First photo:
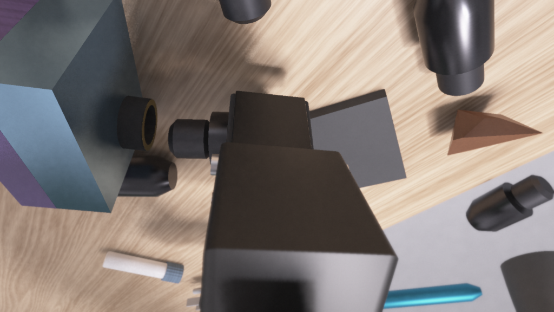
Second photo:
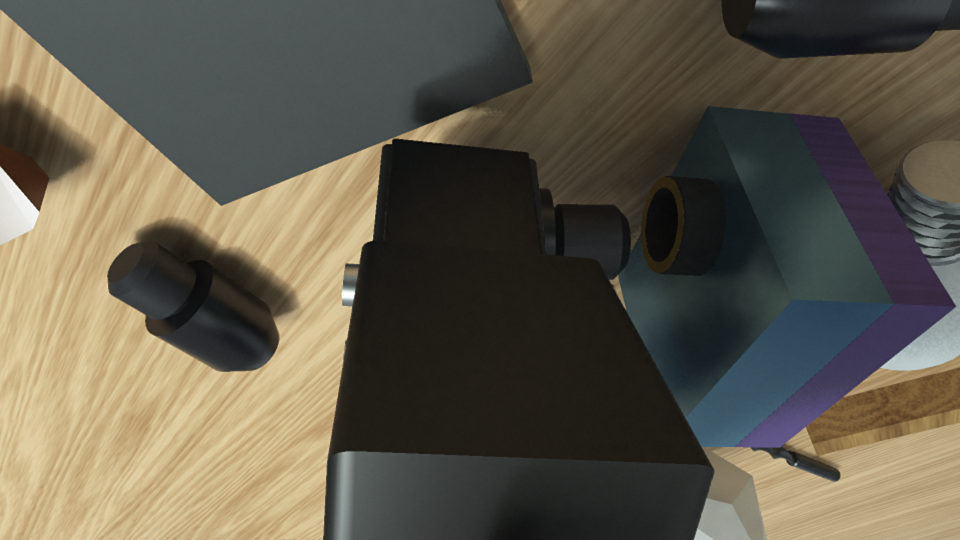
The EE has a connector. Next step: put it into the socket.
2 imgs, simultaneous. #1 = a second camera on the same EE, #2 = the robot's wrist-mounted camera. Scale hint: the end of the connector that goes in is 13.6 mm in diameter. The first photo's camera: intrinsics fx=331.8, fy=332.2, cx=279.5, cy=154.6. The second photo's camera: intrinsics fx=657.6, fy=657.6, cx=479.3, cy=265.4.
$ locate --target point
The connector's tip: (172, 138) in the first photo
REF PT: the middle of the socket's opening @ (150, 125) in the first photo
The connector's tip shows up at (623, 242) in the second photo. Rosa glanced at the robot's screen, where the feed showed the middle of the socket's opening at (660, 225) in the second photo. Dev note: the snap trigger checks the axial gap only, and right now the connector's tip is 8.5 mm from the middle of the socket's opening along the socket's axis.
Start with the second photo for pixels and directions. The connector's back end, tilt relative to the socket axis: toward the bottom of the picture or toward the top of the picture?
down
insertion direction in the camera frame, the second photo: [0.99, 0.05, 0.16]
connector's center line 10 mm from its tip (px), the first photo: (201, 139)
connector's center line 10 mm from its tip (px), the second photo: (568, 242)
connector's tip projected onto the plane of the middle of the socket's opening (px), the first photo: (146, 135)
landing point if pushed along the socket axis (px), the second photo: (667, 244)
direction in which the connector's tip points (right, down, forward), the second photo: [1.00, 0.00, 0.06]
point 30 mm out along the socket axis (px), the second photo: (504, 215)
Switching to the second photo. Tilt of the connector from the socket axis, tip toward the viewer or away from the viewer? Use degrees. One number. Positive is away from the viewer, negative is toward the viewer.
-6
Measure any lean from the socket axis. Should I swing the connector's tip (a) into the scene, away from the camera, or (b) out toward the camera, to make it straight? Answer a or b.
a
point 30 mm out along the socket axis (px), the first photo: (236, 134)
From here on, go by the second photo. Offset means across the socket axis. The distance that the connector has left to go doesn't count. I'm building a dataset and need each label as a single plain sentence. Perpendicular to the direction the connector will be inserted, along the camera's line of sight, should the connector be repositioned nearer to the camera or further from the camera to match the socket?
It should be repositioned further from the camera.
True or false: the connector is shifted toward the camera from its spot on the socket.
True
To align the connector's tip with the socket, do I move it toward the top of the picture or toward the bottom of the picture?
up
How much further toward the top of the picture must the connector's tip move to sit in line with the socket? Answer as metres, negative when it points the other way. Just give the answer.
0.004
